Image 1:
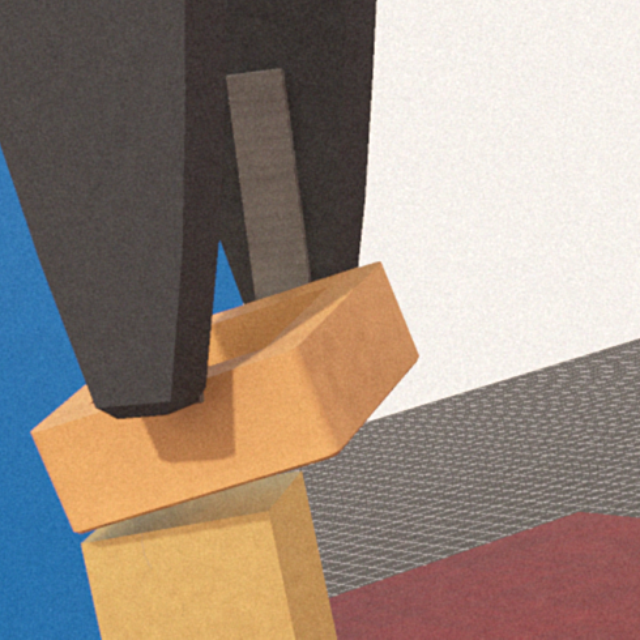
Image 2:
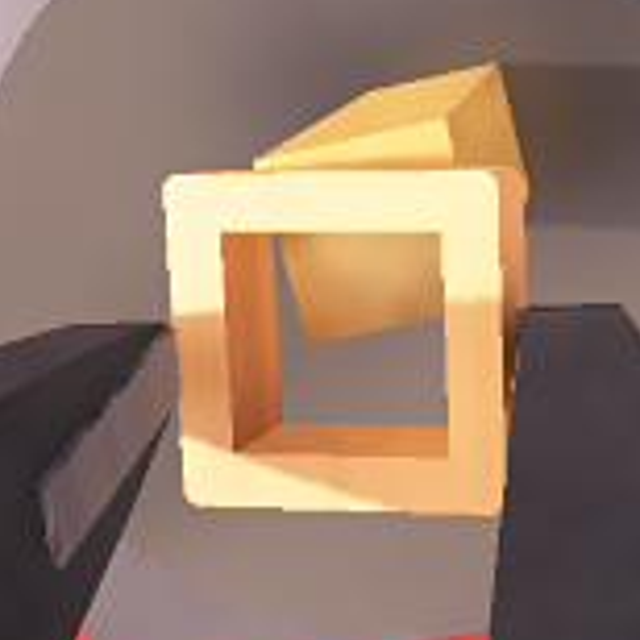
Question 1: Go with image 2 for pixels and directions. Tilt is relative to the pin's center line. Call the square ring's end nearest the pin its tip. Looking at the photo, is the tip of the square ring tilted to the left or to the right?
To the right.
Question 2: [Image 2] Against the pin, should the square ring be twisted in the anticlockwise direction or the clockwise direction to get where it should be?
anticlockwise
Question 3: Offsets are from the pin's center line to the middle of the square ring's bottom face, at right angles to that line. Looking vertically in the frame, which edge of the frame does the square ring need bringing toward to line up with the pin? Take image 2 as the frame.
The top edge
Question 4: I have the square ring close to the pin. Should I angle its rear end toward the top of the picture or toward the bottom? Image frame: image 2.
Bottom
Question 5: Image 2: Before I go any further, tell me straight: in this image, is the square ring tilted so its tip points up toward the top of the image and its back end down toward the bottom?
No
